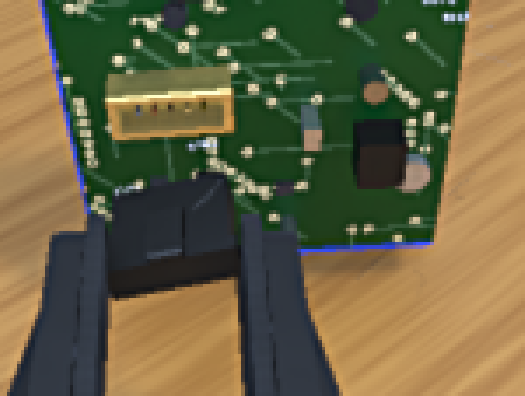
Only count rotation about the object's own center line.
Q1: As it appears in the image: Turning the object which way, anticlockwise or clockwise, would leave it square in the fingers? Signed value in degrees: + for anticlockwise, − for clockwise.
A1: -16
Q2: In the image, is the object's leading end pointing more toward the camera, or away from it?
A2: away
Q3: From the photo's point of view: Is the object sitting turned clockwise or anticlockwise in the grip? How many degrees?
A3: 16° anticlockwise
